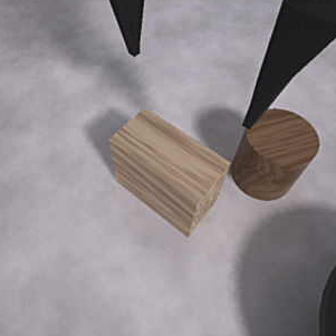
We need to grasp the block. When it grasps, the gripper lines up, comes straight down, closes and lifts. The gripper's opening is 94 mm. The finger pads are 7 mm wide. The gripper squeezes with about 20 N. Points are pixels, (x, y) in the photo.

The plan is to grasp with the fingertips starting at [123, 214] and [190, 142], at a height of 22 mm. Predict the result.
It's held firmly, and lifts cleanly.
